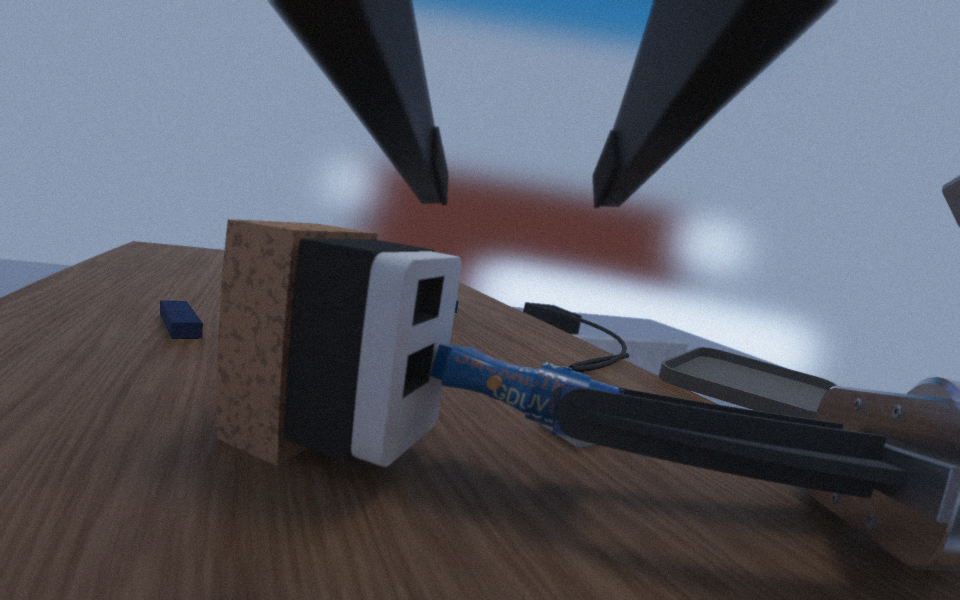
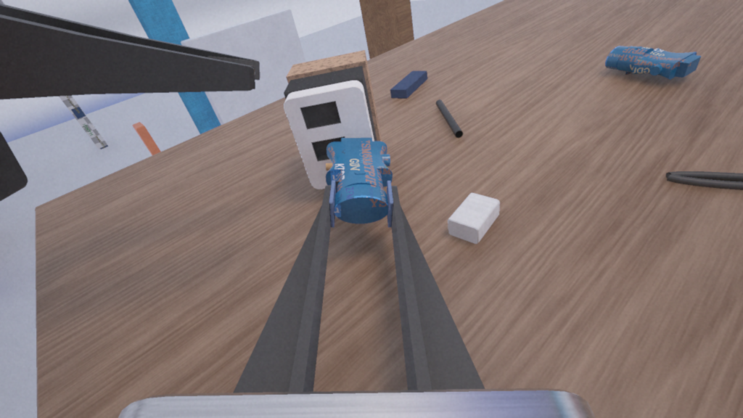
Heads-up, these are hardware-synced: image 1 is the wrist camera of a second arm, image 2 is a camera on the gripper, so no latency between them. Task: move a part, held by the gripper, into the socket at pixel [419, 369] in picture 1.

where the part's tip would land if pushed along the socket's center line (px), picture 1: (438, 358)

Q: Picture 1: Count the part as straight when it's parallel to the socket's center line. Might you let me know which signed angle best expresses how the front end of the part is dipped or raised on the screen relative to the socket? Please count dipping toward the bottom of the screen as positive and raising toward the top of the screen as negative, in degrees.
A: -4.6°

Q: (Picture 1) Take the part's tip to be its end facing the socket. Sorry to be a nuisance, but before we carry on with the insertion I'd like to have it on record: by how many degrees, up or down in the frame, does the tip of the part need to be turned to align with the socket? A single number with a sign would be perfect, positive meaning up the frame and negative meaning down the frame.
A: -4.6°
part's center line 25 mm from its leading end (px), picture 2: (358, 166)
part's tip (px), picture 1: (441, 359)
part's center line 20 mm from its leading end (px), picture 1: (490, 375)
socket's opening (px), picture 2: (330, 149)
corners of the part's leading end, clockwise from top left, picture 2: (342, 138), (371, 137), (370, 152), (342, 152)
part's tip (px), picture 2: (356, 145)

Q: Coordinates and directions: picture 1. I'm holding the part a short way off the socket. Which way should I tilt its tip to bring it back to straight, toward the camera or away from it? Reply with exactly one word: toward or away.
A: away
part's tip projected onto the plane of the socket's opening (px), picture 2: (356, 144)

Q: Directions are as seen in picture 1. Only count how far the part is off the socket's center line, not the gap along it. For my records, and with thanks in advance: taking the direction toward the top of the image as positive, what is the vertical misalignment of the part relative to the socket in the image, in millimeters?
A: +6 mm

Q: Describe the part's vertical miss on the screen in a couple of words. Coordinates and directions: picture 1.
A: Too far up
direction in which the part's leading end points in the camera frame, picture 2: [-0.08, -0.68, 0.73]
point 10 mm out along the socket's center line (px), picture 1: (445, 376)
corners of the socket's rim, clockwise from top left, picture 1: (408, 356), (433, 344), (428, 381), (402, 397)
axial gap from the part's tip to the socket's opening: 1 mm

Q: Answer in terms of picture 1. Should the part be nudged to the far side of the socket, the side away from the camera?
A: No

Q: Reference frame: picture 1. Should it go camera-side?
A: Yes.

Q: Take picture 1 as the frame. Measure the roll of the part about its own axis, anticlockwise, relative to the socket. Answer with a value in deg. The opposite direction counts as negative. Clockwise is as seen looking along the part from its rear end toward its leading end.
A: -11.9
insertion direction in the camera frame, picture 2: [-0.02, -0.61, 0.79]
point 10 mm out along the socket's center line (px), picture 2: (329, 156)

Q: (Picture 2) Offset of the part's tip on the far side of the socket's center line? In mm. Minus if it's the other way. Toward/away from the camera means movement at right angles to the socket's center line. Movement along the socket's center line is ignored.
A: -6

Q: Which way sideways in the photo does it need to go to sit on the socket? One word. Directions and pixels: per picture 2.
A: left

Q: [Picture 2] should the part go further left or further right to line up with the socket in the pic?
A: further left
